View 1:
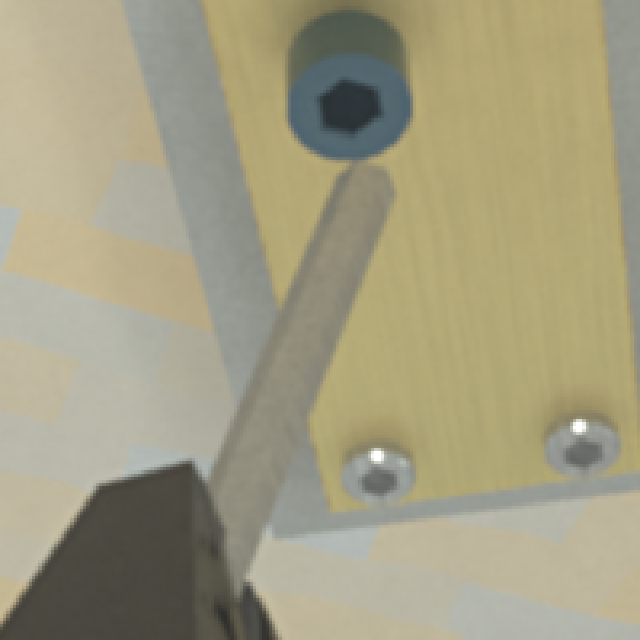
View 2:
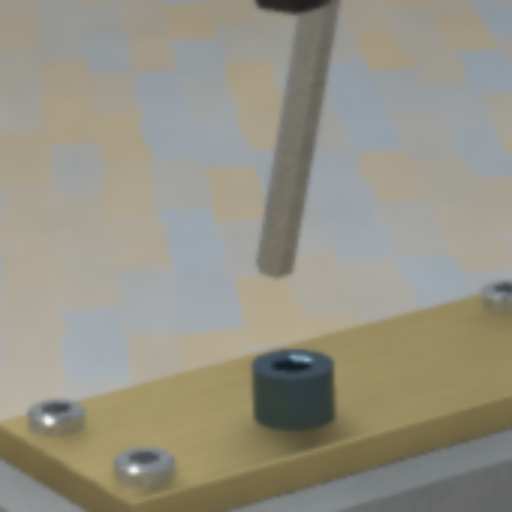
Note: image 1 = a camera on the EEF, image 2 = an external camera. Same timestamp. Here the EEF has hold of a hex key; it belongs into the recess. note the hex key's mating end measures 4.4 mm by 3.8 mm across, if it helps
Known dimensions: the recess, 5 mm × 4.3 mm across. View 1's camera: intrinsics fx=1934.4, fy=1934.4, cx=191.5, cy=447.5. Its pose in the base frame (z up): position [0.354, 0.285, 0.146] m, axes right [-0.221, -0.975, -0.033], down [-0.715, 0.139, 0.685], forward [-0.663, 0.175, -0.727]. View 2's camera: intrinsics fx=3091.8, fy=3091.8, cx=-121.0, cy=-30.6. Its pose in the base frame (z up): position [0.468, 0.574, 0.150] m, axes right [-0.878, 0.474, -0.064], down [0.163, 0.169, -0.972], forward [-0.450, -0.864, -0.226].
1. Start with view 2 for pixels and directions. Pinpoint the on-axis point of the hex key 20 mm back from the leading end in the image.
(299, 119)
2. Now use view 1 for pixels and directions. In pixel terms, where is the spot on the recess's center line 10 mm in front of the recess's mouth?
(353, 187)
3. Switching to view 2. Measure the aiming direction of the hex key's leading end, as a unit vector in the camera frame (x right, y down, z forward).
[-0.09, 0.88, 0.46]
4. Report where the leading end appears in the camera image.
(274, 269)
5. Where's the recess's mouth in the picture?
(292, 363)
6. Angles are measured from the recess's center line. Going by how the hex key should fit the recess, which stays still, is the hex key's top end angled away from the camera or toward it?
The top end is angled 14 degrees toward the camera.
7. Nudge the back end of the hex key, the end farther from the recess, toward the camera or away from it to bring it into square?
Away from it
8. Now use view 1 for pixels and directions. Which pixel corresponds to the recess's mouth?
(349, 109)
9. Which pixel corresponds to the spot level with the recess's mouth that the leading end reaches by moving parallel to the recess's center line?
(363, 93)
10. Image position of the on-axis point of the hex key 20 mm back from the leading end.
(288, 375)
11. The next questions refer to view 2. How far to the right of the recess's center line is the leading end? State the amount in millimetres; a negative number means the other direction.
-1.7
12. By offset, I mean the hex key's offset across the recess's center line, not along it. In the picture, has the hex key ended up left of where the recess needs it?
Yes
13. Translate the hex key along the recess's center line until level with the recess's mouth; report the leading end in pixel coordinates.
(277, 363)
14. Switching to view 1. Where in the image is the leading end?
(368, 182)
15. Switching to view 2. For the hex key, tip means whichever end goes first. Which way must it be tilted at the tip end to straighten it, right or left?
right
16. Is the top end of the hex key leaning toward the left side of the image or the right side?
Right side
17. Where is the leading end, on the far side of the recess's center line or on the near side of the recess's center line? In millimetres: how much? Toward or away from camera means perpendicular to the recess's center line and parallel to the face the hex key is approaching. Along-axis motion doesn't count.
0.3 mm to the far side
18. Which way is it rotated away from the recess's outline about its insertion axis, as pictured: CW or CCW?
CCW
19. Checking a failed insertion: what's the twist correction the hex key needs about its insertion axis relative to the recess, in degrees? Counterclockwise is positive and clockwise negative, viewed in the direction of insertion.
-7°
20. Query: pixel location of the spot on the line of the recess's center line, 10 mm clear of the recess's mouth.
(289, 281)
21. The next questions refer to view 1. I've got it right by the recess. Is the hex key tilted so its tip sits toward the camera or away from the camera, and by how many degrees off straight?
Tip toward the camera, 3°
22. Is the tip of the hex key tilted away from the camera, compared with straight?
No
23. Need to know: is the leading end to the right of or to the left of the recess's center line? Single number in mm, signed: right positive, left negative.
1.1
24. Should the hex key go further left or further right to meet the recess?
left
